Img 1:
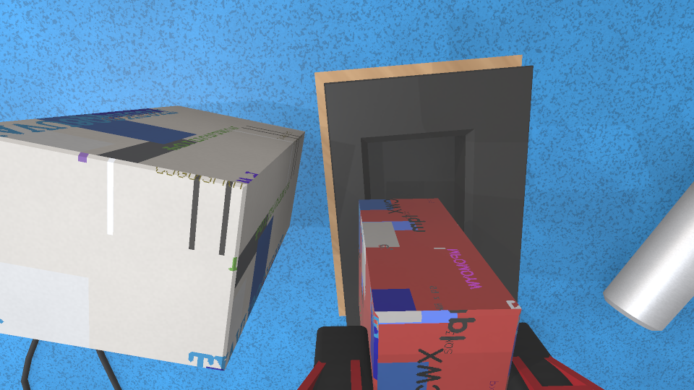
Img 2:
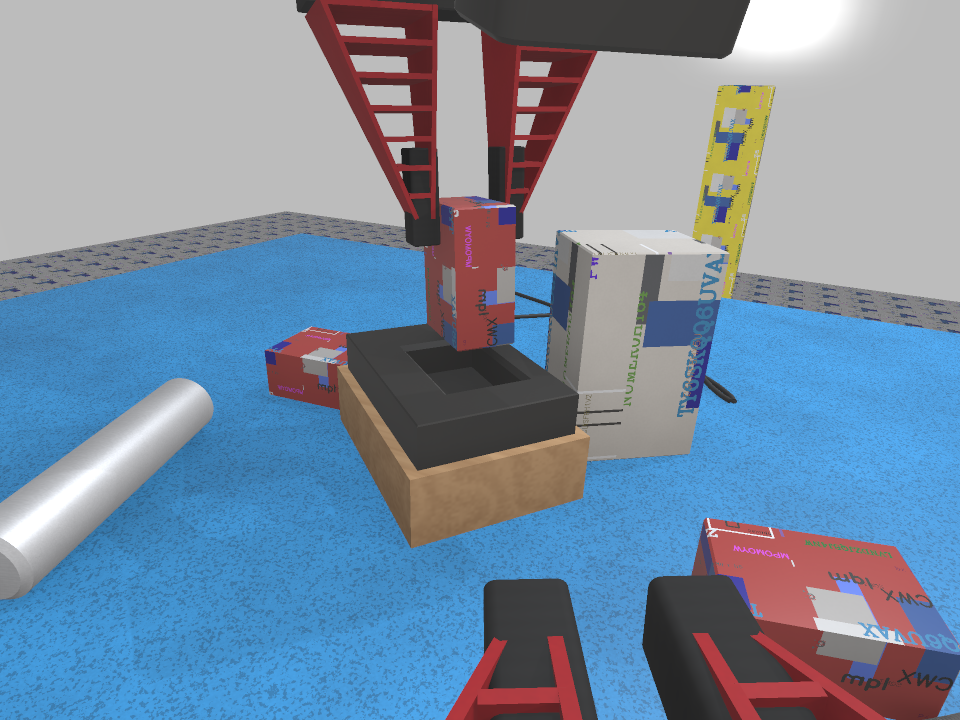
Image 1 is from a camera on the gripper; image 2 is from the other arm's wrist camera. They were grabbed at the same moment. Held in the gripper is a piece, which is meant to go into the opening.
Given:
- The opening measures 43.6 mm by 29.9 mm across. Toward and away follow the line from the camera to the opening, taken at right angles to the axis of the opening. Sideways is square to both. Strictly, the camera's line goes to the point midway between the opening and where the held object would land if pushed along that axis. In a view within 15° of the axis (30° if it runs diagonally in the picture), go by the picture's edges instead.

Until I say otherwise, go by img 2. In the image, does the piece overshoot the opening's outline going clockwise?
Yes.
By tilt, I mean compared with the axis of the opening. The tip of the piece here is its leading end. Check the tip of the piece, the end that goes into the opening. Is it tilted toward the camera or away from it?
Toward the camera
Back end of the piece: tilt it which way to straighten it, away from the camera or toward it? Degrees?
Toward the camera, 2°
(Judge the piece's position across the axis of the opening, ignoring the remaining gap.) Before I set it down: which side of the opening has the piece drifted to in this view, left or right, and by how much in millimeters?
Right, 2.5 millimeters
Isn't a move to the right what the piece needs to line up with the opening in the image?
No
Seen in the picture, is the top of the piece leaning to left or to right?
left
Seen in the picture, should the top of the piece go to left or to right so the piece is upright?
right
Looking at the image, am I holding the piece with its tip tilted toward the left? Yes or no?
No
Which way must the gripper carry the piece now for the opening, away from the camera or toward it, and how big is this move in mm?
Toward the camera, 14.7 mm.
